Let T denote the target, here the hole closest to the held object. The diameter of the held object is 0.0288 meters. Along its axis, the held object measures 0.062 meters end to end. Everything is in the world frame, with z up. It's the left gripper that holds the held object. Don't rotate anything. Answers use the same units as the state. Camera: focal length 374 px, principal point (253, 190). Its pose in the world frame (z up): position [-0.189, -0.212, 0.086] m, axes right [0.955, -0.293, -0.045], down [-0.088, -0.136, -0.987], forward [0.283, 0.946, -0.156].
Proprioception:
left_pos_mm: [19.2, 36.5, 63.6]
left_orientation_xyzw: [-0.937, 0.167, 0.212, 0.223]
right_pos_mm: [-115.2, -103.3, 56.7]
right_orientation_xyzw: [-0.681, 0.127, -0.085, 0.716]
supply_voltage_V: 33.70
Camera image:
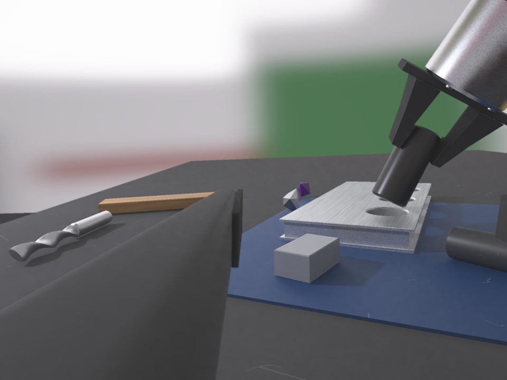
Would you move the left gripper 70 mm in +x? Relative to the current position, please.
[70.0, 0.0, 0.0]
